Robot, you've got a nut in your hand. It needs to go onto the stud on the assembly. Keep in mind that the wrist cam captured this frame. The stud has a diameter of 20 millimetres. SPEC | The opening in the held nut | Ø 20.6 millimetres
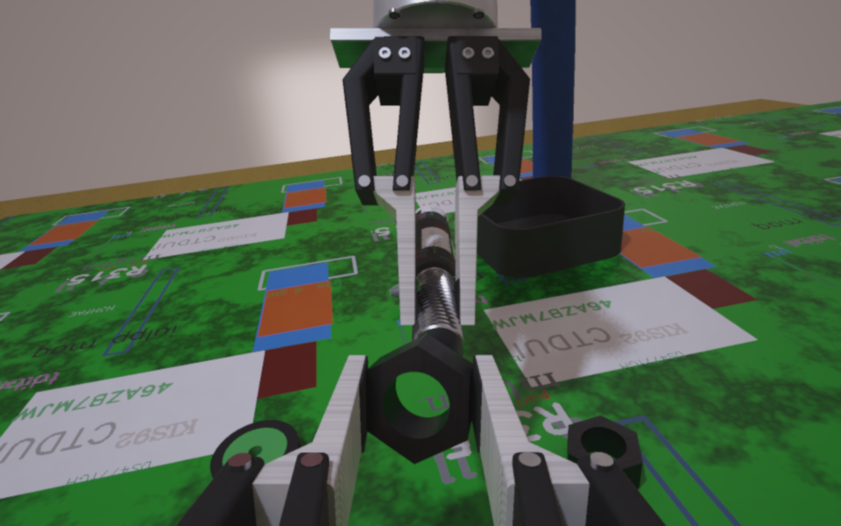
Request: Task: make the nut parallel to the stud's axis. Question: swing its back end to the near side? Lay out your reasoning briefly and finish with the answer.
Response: Leading end at (425, 387)
10 mm back along its center line: (420, 397)
If it were straight, that would be at (425, 405)
The difference has a component of 7.6 px to the near side
At about 2.64 px/mm, that's 7.6 / 2.64 = 2.9 mm
Its back end leans asin(2.9 / 10) = 17° that way, so its leading end points to the far side
Answer: No
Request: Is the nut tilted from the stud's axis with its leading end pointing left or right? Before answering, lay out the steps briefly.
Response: Leading end at (425, 387)
10 mm back along its center line: (420, 397)
If it were straight, that would be at (425, 405)
The difference has a component of 5.4 px left
At about 3.14 px/mm, that's 5.4 / 3.14 = 1.7 mm
Its back end leans asin(1.7 / 10) = 10° that way, so its leading end points right
Answer: Right
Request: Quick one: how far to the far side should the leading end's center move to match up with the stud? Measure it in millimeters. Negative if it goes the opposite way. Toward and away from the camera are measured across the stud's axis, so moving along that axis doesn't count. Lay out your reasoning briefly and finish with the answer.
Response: Leading end at (425, 387), stud at (438, 349)
Gap along the axis ≈ 15.9 mm
Pushed straight on, it lands at (425, 361)
Its miss has a component of 11.8 px to the far side
Scale that way ≈ 2.37 px/mm
Offset = 11.8 / 2.37 = 5.0 mm
Answer: -5.0
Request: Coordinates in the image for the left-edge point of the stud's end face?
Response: (413, 350)
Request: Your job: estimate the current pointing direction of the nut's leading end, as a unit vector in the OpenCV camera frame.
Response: [0.19, -0.06, 0.98]
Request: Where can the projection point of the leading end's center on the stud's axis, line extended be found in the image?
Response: (440, 374)
